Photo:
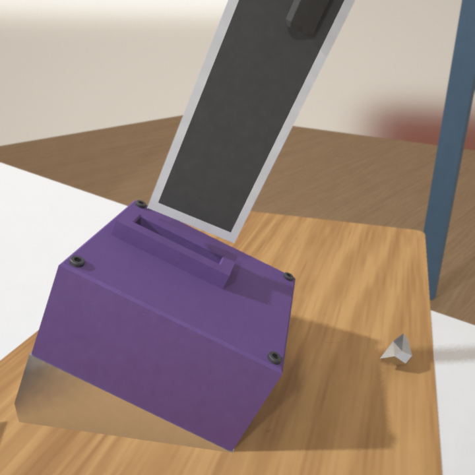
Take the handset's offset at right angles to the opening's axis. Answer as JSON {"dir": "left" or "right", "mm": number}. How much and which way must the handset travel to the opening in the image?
{"dir": "left", "mm": 2.5}
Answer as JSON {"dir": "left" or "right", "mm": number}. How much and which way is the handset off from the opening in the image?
{"dir": "right", "mm": 2.5}
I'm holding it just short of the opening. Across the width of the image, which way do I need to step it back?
To the left.
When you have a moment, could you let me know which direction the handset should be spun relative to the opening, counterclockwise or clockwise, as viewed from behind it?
Clockwise
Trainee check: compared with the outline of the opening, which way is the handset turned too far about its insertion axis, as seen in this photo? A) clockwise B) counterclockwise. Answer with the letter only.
B
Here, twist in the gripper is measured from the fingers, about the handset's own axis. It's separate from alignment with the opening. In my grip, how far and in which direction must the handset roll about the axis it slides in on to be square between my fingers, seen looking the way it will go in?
27° counterclockwise
